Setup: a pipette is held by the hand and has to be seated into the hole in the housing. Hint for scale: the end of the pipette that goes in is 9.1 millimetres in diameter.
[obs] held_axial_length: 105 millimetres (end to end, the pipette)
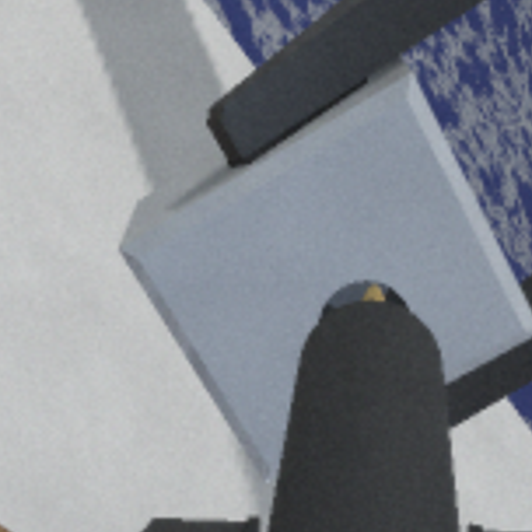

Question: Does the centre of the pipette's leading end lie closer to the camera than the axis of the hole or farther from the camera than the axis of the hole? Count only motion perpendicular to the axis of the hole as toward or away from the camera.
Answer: Closer

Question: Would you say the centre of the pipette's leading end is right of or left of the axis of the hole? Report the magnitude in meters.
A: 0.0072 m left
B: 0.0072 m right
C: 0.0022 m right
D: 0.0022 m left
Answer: C

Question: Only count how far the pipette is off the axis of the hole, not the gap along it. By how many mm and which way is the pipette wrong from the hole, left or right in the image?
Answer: 2.2 mm right

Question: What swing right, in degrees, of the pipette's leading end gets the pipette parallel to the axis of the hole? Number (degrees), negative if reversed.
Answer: -4.2

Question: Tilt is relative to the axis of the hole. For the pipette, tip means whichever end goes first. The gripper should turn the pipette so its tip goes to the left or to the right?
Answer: So the tip goes to the left.
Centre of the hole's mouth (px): (365, 327)
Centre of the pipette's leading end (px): (373, 292)
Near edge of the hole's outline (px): (354, 282)
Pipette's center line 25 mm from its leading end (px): (371, 348)
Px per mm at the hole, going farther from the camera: 7.2
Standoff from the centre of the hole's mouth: 0.0079 m
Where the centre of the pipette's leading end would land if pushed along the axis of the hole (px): (370, 277)
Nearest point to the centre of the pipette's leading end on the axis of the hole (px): (368, 344)
